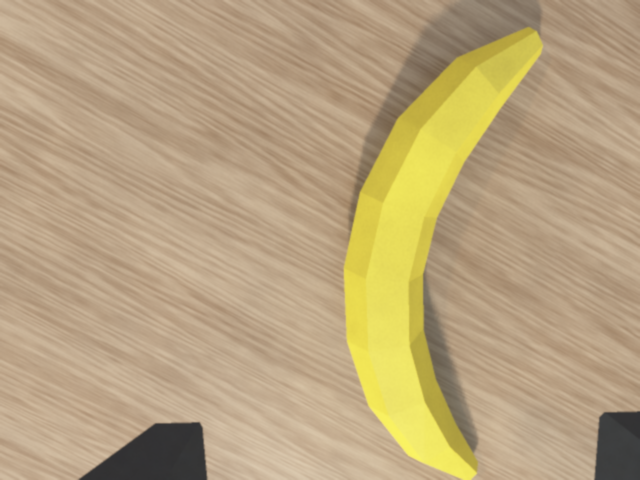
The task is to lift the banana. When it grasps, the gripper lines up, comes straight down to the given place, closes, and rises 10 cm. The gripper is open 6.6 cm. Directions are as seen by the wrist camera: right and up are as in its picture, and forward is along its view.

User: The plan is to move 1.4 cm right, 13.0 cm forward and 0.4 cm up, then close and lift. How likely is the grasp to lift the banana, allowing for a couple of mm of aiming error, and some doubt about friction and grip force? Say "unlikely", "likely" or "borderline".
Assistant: borderline

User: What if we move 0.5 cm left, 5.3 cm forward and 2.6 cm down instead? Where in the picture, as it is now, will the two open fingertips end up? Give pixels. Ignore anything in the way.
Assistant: [229, 472] and [470, 467]
